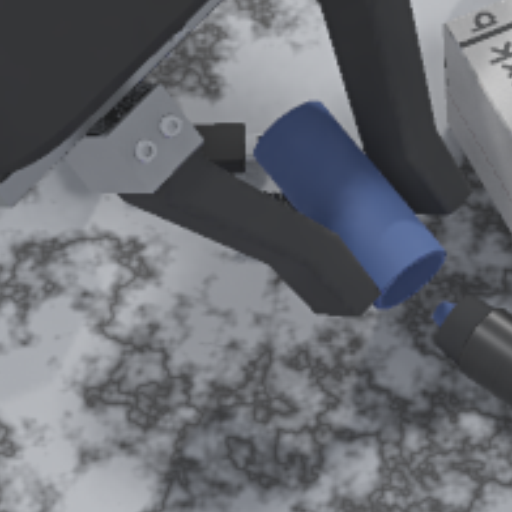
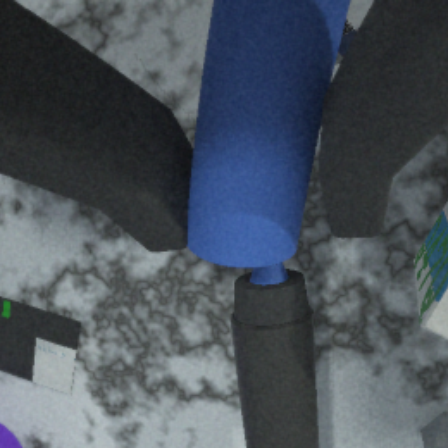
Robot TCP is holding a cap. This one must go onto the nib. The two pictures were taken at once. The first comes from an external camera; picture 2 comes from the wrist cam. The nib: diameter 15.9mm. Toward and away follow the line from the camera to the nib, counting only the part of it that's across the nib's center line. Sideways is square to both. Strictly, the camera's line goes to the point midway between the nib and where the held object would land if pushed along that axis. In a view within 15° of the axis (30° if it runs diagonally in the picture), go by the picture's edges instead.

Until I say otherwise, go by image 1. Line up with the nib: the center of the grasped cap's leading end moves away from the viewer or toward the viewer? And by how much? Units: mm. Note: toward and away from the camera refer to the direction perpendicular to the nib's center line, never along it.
away, 11 mm
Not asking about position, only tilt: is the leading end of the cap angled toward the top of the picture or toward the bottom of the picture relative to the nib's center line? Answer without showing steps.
down
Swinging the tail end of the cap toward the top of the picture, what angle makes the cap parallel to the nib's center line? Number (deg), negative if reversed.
-15
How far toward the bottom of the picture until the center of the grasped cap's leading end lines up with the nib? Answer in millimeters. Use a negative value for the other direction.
2
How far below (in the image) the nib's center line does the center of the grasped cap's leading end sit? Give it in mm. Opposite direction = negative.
-2
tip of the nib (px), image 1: [439, 310]
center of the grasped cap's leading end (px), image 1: [411, 280]
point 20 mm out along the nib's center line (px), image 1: [373, 264]
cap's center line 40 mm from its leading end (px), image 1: [307, 153]
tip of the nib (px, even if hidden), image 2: [268, 256]
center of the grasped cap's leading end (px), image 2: [241, 242]
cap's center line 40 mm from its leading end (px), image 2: [275, 28]
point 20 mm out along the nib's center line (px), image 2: [263, 160]
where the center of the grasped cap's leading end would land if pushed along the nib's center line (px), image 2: [244, 271]
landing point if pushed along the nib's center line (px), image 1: [430, 294]
